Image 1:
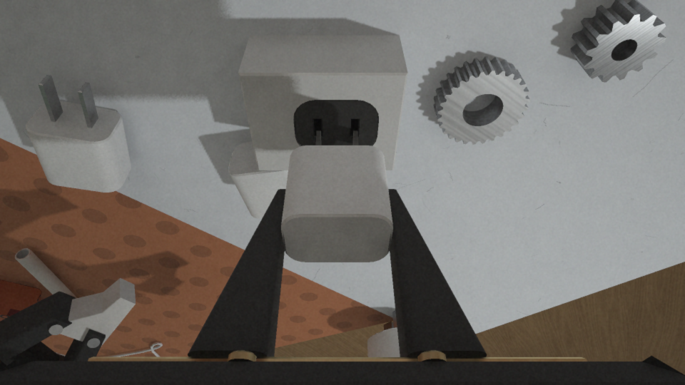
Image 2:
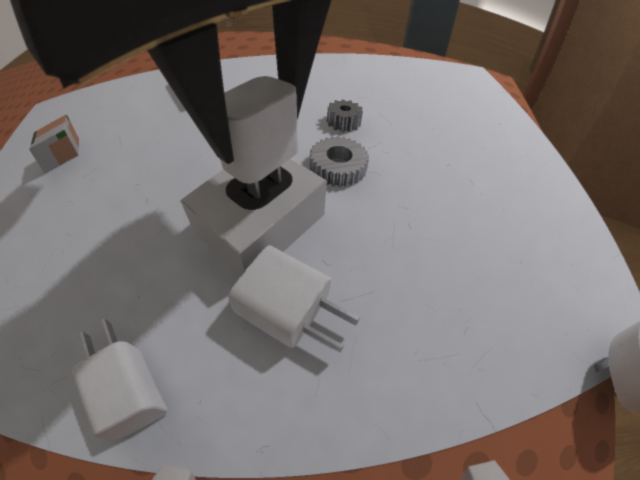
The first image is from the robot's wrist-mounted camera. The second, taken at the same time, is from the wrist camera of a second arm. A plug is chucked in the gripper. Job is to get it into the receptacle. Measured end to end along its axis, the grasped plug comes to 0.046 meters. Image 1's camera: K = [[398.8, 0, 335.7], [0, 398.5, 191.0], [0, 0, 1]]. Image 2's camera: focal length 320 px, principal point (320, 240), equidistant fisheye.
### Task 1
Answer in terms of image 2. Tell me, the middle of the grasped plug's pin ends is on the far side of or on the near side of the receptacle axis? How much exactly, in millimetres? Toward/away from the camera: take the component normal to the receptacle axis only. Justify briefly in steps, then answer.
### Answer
Image 2: tip at (265, 187), receptacle at (259, 183)
Image 1: tip at (337, 137), receptacle at (336, 128)
Let g be the gap along the axis, d the offset away from image 2's camera, and s the offset to the right in image 2
s ≈ 2.6 mm
In image 2 it looks -1.9 mm out along the axis: 0.71 g + 0.71 d - 0.01 s = -1.9
In image 1 it looks 3.2 mm out along the axis: 0.62 g - 0.63 d + 0.47 s = 3.2
Solving: g = 0.3 mm, d = -2.9 mm
=> 2.9 mm to the near side
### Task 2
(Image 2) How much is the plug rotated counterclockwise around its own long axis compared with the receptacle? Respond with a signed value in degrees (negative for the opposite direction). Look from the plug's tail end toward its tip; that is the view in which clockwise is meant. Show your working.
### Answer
Across its tip, its midline runs from (253, 196) to (276, 178)
Matched to the receptacle, that would run from (253, 196) to (276, 178)
So it's rolled about 0°
=> 0
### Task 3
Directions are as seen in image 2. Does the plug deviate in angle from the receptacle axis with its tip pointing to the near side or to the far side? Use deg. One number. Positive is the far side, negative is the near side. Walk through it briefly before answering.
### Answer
Tip at (265, 187)
30 mm back along its center line: (256, 131)
If it were straight, that would be at (258, 132)
The difference has a component of 1.4 px to the far side
At about 1.53 px/mm, that's 1.4 / 1.53 = 0.9 mm
Its tail end leans asin(0.9 / 30) = 2° that way, so its tip points to the near side
=> -2
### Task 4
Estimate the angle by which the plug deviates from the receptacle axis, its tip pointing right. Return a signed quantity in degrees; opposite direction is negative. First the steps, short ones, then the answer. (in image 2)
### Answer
Tip at (265, 187)
30 mm back along its center line: (256, 131)
If it were straight, that would be at (258, 132)
The difference has a component of 1.9 px left
At about 2.67 px/mm, that's 1.9 / 2.67 = 0.7 mm
Its tail end leans asin(0.7 / 30) = 1° that way, so its tip points right
=> 1
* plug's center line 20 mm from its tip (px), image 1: (337, 176)
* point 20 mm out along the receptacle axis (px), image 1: (336, 168)
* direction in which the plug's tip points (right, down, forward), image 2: [-0.01, 0.58, 0.81]
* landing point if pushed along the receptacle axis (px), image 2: (265, 187)
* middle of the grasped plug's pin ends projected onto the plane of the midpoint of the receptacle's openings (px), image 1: (337, 136)
